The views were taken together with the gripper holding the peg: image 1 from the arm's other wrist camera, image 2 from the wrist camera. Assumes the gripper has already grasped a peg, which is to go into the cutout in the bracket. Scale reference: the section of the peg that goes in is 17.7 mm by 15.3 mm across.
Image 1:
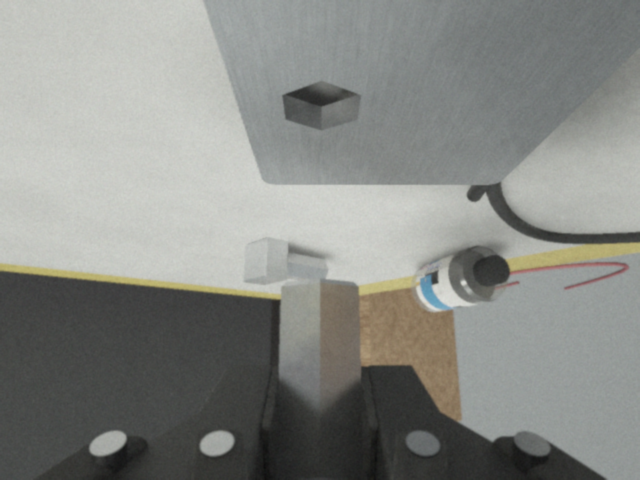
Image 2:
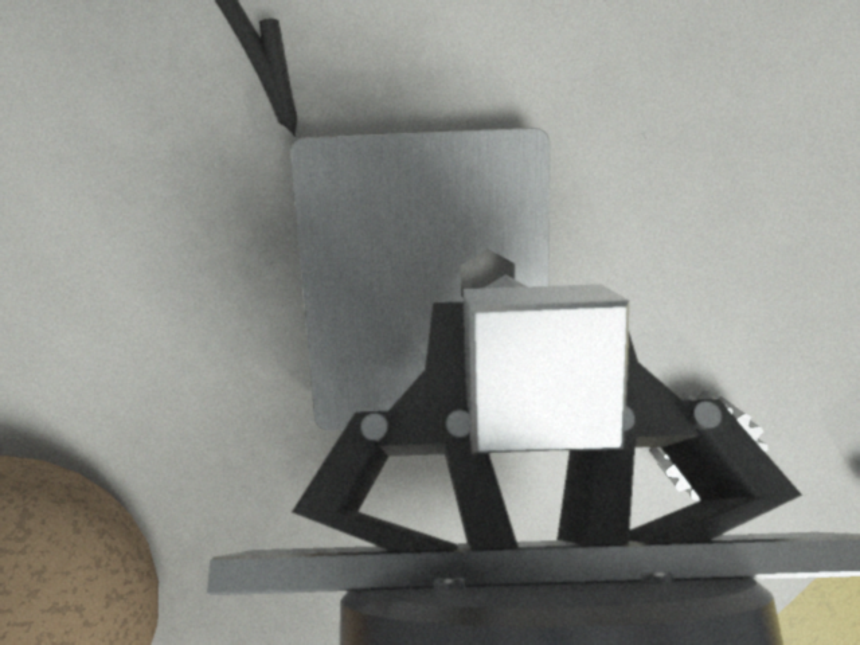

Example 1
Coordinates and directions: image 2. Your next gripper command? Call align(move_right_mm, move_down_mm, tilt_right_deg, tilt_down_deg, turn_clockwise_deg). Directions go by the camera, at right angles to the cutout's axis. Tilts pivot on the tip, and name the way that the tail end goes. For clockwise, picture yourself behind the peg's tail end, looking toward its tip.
align(-0.4, -0.6, 0, 0, 0)
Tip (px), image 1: (320, 284)
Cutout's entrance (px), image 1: (321, 108)
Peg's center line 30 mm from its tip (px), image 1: (319, 442)
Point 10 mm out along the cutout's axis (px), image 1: (321, 146)
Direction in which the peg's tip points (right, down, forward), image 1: [0.00, -0.96, 0.27]
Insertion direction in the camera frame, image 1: [0.00, -0.96, 0.27]
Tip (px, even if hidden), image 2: (505, 308)
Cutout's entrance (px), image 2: (488, 280)
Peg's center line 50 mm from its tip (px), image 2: (543, 370)
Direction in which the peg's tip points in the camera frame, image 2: [0.00, -0.23, 0.97]
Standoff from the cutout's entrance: 42 mm
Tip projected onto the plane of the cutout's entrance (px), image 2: (489, 281)
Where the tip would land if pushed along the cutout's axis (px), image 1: (320, 106)
